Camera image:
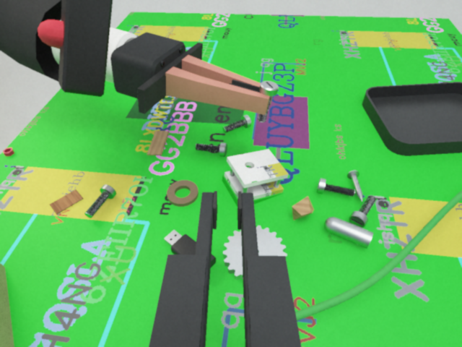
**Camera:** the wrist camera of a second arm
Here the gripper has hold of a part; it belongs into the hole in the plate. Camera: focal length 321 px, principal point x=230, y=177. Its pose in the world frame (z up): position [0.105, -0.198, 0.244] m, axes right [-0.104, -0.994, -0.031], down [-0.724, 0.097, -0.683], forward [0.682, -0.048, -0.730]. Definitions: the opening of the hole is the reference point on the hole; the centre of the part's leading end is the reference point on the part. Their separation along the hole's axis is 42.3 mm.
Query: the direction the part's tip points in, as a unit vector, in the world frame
[-0.05, 0.16, -0.99]

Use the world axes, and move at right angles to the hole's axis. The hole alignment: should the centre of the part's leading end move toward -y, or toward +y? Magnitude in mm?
+y, 5.7 mm

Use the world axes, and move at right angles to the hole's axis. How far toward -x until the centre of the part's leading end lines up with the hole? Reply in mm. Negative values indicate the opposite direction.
12.5

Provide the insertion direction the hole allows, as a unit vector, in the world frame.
[-0.05, 0.16, -0.99]

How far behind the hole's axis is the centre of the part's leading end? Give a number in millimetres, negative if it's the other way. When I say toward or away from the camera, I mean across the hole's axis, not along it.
13.7

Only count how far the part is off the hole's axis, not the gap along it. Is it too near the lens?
No

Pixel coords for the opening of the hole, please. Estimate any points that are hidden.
x=249, y=165

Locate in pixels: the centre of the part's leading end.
x=261, y=120

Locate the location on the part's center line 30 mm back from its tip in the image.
x=268, y=89

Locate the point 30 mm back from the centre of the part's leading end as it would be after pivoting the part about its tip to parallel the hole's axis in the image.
x=268, y=89

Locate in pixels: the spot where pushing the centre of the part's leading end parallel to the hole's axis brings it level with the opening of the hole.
x=253, y=156
